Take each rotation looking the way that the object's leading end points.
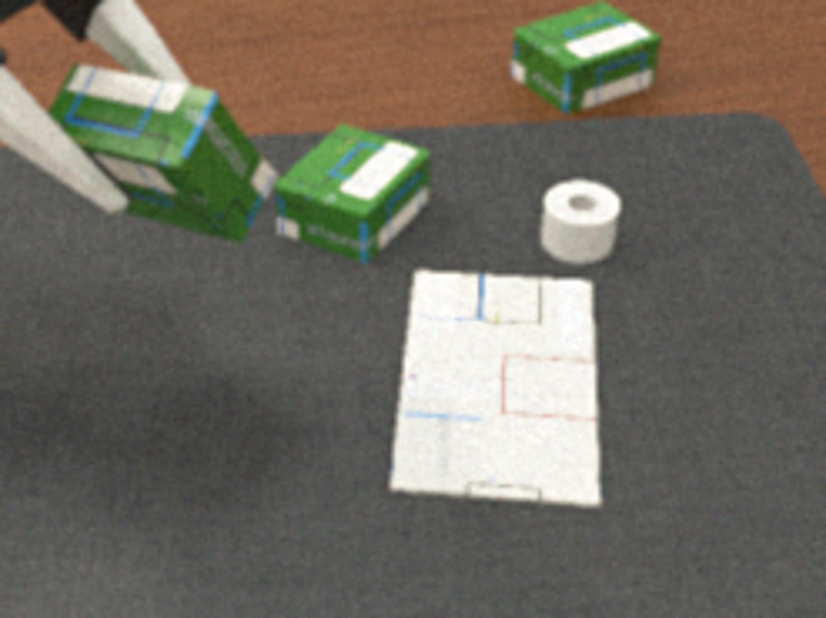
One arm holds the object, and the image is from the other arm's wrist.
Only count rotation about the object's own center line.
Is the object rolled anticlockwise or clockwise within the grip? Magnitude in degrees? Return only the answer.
clockwise, 28 deg
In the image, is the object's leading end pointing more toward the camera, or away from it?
toward
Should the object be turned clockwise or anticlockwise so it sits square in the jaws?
anticlockwise
